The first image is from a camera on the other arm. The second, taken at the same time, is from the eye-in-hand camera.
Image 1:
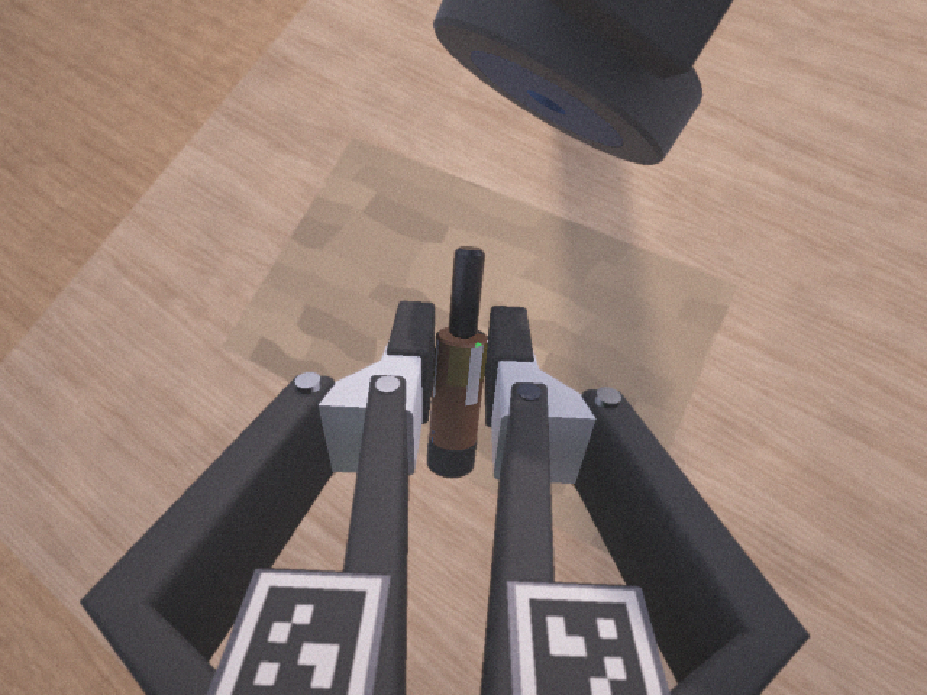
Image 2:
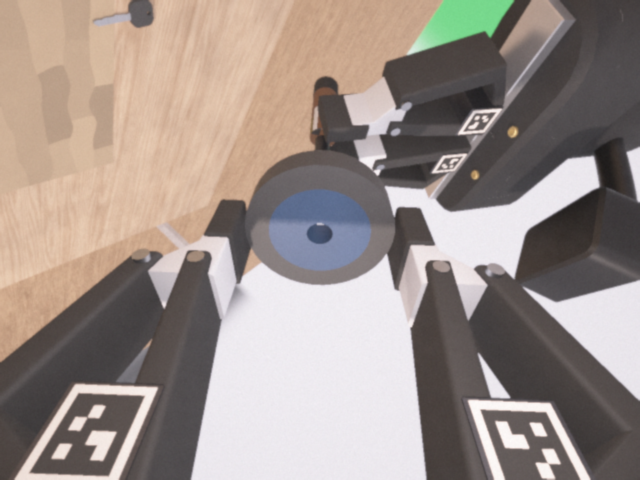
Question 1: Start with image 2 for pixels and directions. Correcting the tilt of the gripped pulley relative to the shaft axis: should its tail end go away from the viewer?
yes

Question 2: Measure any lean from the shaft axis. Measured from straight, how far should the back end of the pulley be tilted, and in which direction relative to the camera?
23°, away from the camera

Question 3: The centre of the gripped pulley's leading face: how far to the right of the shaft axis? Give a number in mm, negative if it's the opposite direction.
1.4

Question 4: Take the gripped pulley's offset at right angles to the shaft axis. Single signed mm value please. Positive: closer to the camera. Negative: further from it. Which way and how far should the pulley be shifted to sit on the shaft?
-13.1

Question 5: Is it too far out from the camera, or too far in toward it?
Too far in toward the camera, 13.1 mm.

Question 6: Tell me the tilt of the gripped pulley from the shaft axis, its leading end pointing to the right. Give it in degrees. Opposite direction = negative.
-1

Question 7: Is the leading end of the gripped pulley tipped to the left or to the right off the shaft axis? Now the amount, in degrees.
1 deg left

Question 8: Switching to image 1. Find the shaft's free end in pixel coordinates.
(470, 248)

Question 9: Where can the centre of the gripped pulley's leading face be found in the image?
(546, 102)

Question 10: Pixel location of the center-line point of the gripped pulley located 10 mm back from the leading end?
(572, 53)

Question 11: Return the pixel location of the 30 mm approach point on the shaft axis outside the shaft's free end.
(483, 107)

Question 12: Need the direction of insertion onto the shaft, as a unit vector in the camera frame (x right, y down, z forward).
[-0.09, 0.92, 0.39]

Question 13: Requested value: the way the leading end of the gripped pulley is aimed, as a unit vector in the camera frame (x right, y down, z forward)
[-0.47, 0.81, 0.34]

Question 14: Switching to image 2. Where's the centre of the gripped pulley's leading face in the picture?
(320, 214)

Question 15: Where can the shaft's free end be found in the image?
(320, 173)

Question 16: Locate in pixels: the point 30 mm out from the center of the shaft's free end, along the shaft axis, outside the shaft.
(316, 226)

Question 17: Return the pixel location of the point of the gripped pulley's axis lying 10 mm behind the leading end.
(319, 230)

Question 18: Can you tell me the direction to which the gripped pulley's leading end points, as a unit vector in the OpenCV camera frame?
[0.02, -0.63, 0.78]

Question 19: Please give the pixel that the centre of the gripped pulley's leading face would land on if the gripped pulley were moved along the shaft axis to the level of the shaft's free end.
(324, 153)

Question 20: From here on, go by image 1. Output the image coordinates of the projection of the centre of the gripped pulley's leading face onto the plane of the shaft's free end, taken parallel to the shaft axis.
(525, 253)
